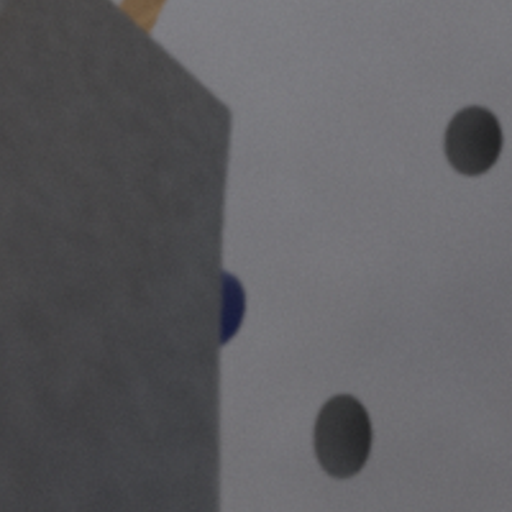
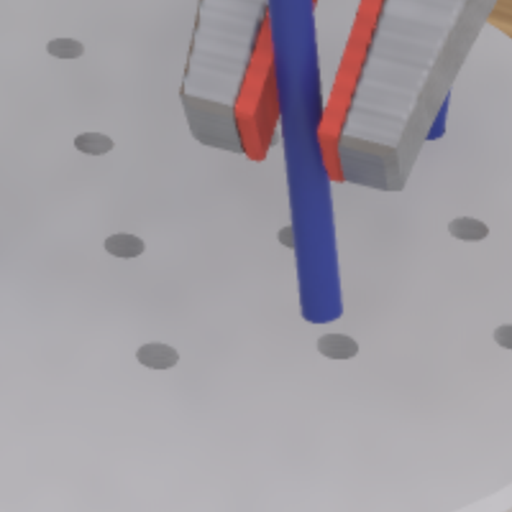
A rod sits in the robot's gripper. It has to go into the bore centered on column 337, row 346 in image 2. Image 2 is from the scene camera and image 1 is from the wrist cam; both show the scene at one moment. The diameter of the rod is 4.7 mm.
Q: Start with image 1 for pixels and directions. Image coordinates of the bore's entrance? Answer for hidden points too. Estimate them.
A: (342, 435)
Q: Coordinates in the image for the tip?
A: (214, 309)
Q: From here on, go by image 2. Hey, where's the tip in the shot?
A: (322, 311)
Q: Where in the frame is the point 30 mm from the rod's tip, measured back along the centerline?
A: (298, 82)
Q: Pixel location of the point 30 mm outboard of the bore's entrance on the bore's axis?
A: (368, 134)
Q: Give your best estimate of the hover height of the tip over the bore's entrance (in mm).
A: 10.6 mm
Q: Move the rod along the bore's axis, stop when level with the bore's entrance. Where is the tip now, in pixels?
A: (311, 384)
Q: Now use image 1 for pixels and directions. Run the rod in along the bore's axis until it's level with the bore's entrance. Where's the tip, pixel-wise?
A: (308, 316)
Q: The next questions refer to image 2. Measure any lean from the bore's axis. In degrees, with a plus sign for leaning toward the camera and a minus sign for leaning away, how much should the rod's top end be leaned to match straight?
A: +2°
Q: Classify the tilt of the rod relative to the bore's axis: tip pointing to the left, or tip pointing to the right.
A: Right
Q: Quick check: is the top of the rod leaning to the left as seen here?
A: Yes.
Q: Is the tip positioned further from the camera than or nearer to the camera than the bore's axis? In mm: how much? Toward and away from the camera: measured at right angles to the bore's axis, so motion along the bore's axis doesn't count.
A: Nearer, 7.7 mm
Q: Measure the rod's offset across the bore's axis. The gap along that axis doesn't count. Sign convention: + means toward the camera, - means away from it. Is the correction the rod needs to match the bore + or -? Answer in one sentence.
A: The correction is -.
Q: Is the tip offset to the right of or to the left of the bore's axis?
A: Left
